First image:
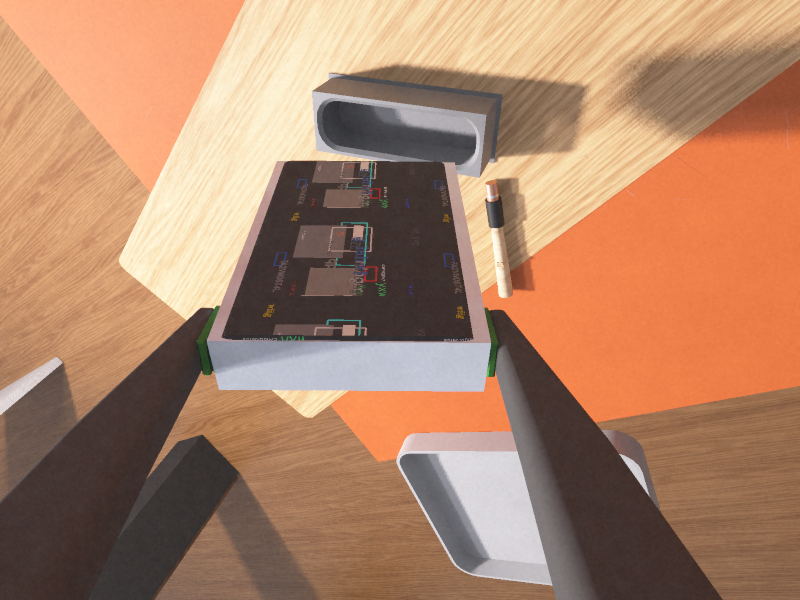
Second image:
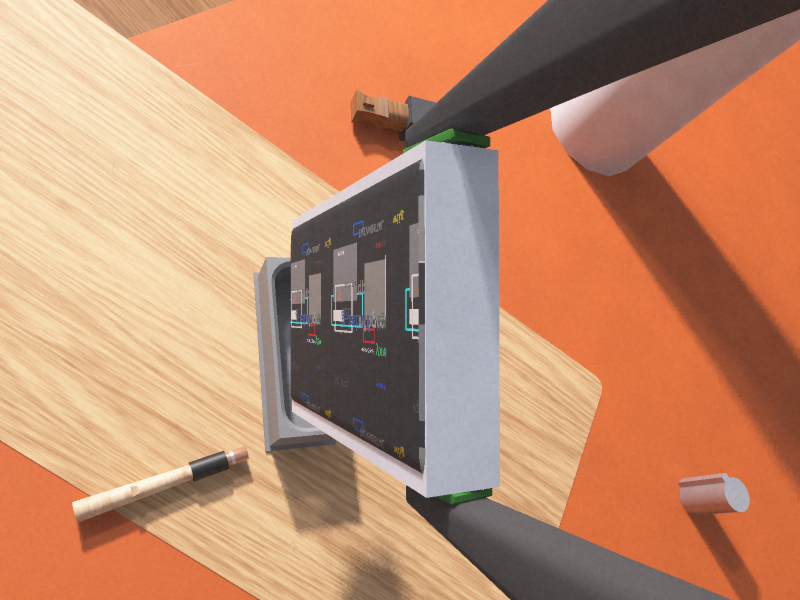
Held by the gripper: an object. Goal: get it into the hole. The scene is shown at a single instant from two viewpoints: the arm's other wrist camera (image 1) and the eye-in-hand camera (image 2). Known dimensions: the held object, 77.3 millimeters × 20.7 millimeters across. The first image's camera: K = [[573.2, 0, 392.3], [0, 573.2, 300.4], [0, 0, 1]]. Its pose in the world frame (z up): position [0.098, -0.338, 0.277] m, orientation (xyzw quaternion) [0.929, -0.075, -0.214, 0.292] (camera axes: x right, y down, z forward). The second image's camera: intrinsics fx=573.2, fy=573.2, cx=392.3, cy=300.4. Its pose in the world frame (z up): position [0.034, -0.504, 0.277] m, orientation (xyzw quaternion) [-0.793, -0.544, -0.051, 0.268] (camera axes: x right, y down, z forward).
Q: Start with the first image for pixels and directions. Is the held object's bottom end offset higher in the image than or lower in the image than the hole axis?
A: lower
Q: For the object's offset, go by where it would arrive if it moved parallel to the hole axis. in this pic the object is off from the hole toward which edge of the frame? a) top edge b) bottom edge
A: b
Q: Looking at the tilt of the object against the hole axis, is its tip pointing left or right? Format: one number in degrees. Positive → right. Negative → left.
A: -21
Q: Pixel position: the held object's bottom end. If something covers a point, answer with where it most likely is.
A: x=365, y=181
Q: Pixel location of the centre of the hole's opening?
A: x=394, y=134
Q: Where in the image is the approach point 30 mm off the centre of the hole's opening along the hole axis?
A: x=371, y=158
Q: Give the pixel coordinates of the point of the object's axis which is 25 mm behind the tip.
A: x=362, y=209
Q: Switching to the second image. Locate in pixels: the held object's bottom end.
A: x=314, y=314
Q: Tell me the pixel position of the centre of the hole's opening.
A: x=305, y=341
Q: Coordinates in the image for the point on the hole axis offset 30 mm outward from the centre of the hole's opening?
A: x=322, y=319
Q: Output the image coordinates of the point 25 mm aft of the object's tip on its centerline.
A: x=334, y=314
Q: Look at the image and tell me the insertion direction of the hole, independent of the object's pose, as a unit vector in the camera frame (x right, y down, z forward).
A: [-0.37, 0.37, 0.85]
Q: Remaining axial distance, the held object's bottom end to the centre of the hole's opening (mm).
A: 41.0 mm
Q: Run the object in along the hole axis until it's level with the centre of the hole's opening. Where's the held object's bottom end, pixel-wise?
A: x=292, y=344
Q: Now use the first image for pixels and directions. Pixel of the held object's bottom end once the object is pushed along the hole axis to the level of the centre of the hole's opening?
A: x=397, y=146
